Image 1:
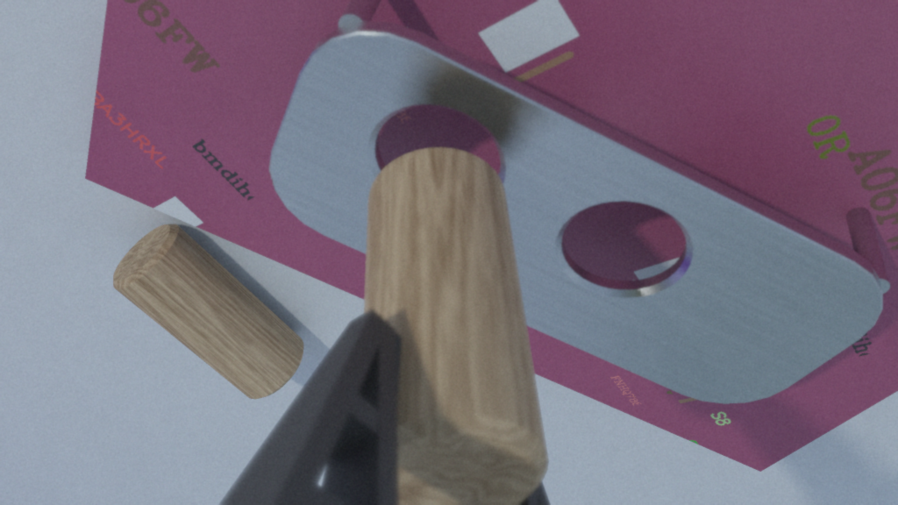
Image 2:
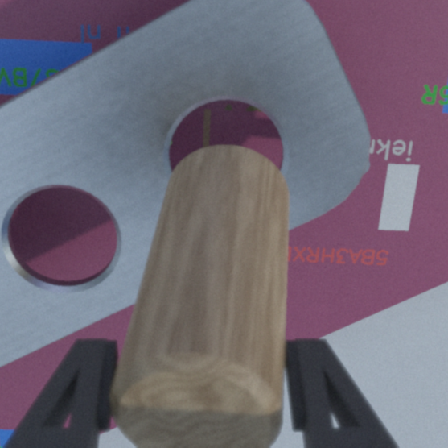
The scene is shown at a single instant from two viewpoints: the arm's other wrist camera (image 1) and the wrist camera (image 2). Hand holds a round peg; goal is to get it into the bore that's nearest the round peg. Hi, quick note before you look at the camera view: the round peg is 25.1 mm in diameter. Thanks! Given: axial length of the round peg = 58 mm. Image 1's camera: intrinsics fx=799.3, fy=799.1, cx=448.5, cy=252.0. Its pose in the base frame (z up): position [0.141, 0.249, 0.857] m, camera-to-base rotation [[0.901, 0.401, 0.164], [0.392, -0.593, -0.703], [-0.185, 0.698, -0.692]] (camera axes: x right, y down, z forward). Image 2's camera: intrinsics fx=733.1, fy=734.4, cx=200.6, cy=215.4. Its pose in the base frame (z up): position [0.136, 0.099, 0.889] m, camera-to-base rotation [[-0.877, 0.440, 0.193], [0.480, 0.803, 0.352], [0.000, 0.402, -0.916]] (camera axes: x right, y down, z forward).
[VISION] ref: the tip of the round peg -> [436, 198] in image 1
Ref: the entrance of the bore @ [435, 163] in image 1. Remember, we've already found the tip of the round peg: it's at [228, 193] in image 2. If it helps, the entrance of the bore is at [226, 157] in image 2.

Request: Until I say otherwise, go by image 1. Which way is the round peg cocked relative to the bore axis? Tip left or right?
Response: left
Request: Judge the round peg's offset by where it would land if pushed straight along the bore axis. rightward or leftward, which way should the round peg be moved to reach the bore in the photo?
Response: leftward
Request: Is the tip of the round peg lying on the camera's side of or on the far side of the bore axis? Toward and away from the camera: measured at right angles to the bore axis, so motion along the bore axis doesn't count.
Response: camera's side
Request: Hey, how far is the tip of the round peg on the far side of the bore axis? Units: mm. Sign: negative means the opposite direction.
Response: -2.8
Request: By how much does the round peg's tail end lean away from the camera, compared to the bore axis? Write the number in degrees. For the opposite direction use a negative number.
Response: -5
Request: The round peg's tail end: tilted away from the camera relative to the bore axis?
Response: no
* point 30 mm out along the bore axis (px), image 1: [401, 272]
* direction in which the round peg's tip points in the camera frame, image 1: [-0.05, -0.68, 0.73]
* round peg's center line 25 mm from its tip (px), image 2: [216, 271]
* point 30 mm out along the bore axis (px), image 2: [231, 212]
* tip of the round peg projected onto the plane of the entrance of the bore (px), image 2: [226, 172]
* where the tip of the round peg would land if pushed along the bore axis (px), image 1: [449, 156]
